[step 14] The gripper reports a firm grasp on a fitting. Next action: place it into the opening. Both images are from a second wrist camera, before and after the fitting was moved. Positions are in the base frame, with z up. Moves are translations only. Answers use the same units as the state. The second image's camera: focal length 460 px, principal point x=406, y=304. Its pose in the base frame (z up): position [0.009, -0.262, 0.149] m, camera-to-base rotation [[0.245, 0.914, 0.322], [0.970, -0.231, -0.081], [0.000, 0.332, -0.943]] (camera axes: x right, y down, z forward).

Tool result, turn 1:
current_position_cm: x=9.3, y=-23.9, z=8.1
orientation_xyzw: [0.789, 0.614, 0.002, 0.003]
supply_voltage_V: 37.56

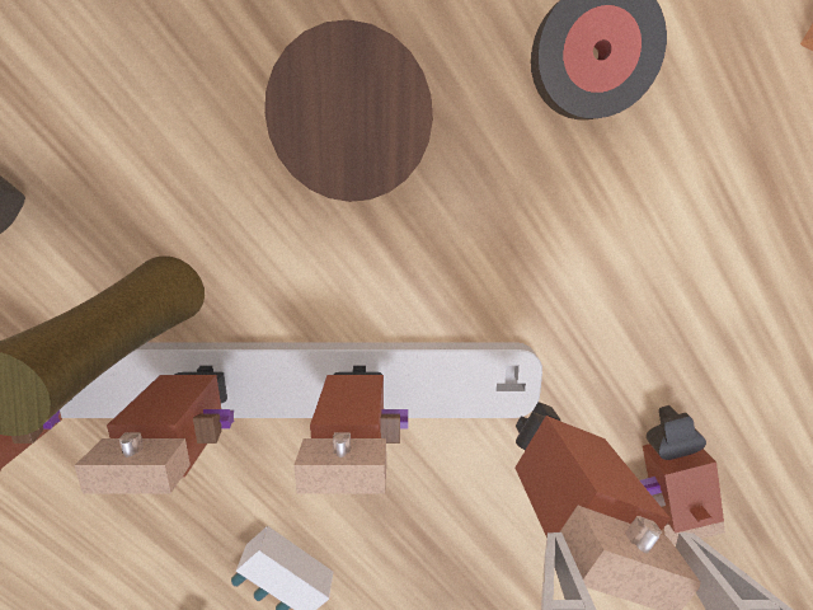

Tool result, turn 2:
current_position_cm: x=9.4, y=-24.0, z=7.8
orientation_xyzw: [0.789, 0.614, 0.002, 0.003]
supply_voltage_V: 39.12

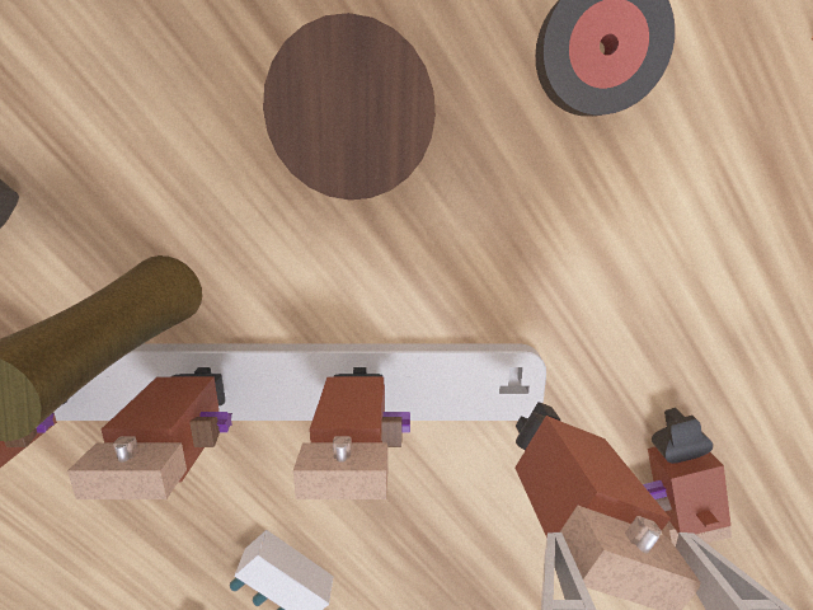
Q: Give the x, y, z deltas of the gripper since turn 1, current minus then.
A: x=0.1, y=-0.1, z=-0.3
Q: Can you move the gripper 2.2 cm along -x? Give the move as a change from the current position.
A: x=-2.2, y=0.0, z=0.0
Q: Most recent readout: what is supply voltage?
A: 39.12 V
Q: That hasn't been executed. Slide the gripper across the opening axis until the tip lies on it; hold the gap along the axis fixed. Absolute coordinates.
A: x=9.4, y=-24.1, z=7.8
